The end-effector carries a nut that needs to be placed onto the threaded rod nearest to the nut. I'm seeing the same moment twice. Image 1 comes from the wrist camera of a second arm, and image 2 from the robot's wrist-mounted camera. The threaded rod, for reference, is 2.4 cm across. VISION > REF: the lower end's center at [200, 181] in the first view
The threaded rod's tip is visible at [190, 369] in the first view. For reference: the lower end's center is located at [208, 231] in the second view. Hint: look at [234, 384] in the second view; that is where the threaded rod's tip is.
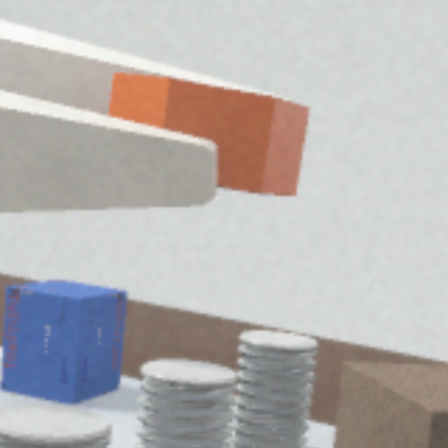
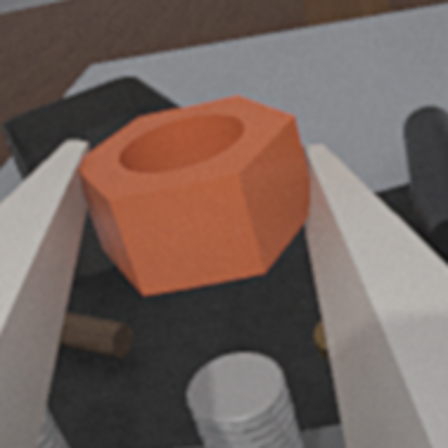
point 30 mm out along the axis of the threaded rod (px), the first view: [202, 244]
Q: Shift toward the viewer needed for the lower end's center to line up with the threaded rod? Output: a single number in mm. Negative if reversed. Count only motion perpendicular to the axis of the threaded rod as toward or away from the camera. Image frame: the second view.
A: -0.8
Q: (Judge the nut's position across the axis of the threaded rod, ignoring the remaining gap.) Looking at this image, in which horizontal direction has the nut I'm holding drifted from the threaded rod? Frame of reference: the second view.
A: To the right.
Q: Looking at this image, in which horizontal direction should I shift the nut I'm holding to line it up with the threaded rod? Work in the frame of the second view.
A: To the left.
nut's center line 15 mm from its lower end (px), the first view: [210, 114]
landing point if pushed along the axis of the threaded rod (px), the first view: [182, 372]
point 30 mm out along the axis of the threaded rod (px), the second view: [204, 289]
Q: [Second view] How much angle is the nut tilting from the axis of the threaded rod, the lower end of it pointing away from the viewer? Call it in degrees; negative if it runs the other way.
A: -3
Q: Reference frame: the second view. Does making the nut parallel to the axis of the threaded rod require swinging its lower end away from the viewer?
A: yes
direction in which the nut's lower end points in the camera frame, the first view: [-0.16, 0.97, 0.18]
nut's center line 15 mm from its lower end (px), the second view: [188, 166]
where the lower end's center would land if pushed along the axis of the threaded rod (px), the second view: [252, 381]
